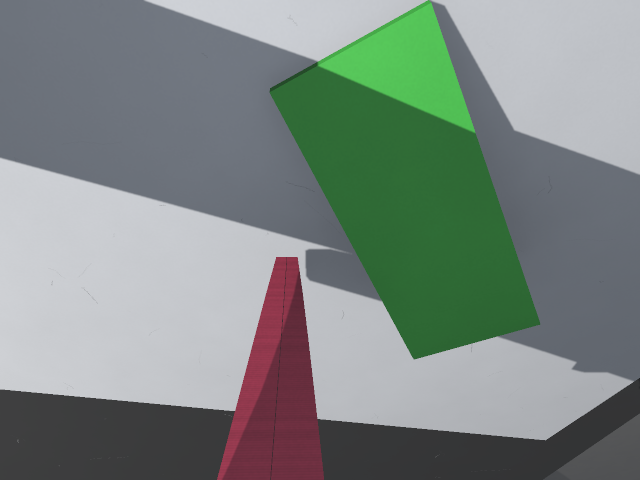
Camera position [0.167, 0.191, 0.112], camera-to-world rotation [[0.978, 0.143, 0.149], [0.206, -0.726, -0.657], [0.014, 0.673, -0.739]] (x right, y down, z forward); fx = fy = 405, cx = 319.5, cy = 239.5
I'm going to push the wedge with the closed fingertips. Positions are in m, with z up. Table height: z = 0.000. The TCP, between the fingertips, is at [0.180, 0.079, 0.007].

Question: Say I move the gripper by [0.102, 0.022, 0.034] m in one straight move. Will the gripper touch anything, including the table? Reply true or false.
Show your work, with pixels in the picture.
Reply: Path of the gripper's tip: [288, 270] to [611, 343]
Height above the table: 0.007 m to 0.041 m
After 0.027 m, a finger hits the wedge at [371, 279].
Answer: true

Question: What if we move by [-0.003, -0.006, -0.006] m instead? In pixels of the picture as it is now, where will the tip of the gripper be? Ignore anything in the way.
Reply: [280, 267]
